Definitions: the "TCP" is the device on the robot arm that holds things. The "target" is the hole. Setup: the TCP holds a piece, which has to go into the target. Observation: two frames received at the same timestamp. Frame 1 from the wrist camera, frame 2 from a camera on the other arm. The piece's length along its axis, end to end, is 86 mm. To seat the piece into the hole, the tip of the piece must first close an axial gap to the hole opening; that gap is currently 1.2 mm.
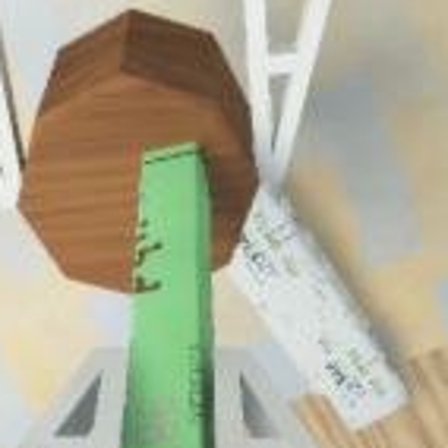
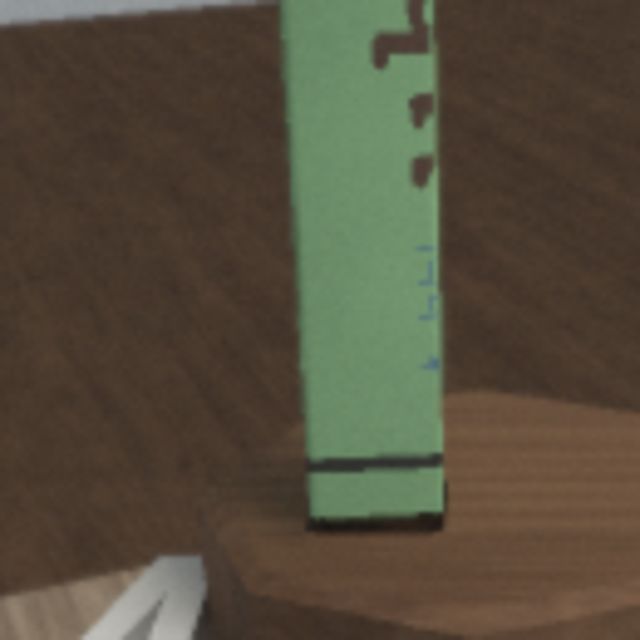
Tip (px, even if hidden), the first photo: [176, 170]
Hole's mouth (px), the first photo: [175, 175]
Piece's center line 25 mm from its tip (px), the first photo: [175, 244]
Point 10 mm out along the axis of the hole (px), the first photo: [175, 200]
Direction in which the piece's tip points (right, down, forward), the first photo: [0.01, -0.65, 0.76]
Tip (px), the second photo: [374, 497]
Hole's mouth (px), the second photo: [379, 503]
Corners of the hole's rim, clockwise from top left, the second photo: [321, 477], [446, 477], [441, 531], [307, 531]
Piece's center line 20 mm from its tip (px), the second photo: [363, 233]
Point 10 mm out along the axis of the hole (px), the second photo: [373, 381]
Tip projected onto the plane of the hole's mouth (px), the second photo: [374, 511]
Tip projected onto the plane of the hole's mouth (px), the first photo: [176, 167]

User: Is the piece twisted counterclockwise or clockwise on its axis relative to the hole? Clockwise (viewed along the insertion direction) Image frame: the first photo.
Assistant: Counterclockwise

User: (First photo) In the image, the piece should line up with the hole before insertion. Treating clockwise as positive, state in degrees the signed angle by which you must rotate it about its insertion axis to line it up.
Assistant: +8°

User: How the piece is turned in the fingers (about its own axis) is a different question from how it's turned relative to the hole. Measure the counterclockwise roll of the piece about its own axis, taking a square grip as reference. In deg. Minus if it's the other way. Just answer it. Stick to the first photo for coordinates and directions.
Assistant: 14

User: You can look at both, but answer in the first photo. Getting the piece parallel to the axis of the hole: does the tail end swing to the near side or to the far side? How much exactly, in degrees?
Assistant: 3° to the near side

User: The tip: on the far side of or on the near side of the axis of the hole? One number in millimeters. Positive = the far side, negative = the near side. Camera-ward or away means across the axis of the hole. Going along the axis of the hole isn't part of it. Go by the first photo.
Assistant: -2
